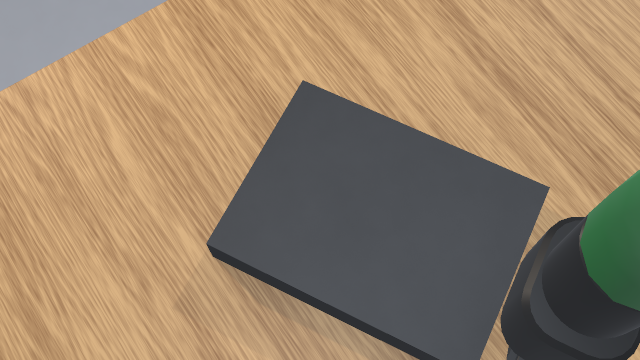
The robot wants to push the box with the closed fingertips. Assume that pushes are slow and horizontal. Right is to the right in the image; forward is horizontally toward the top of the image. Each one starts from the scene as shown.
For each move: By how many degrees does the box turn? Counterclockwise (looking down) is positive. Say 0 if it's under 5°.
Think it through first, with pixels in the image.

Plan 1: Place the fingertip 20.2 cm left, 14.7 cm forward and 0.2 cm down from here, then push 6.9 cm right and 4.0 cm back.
Center of mass: (378, 222)
Path: (214, 136) to (309, 187)
Looking along the push, its line passes 0.1 cm right of the center of mass.
That leaves almost no lever to turn it.
Answer: 0

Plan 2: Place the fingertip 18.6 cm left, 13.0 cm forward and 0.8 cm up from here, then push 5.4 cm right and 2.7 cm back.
Center of mass: (378, 222)
Path: (233, 151) to (310, 187)
Looking along the push, its line passes 0.1 cm right of the center of mass.
That leaves almost no lever to turn it.
Answer: 0

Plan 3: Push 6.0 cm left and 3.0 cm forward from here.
Center of mass: (378, 222)
Path: (516, 340) to (420, 294)
Looking along the push, its line passes 3.3 cm left of the center of mass.
Pushing on the left turns it clockwise.
Answer: -7

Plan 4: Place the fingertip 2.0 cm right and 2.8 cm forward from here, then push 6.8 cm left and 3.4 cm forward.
Center of mass: (378, 222)
Path: (543, 297) to (435, 247)
Looking along the push, its line passes 0.1 cm right of the center of mass.
That leaves almost no lever to turn it.
Answer: 0

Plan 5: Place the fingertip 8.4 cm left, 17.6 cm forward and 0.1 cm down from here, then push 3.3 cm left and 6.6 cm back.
Center of mass: (378, 222)
Path: (376, 100) to (332, 183)
Looking along the push, its line passes 4.2 cm right of the center of mass.
Pushing on the right turns it counterclockwise.
Answer: 23

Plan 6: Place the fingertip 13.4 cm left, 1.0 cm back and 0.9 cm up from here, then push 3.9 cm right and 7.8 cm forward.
Center of mass: (378, 222)
Path: (307, 354) to (367, 234)
Looking along the push, its line passes 0.3 cm left of the center of mass.
That leaves almost no lever to turn it.
Answer: 0

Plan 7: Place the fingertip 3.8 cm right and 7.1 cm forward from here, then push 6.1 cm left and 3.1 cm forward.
Center of mass: (378, 222)
Path: (562, 234) to (467, 192)
Looking along the push, its line passes 4.8 cm right of the center of mass.
Pushing on the right turns it counterclockwise.
Answer: 11

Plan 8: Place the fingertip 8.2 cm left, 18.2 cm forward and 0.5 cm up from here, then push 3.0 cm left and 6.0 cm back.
Center of mass: (378, 222)
Path: (379, 88) to (339, 163)
Looking along the push, its line passes 4.3 cm right of the center of mass.
Pushing on the right turns it counterclockwise.
Answer: 17
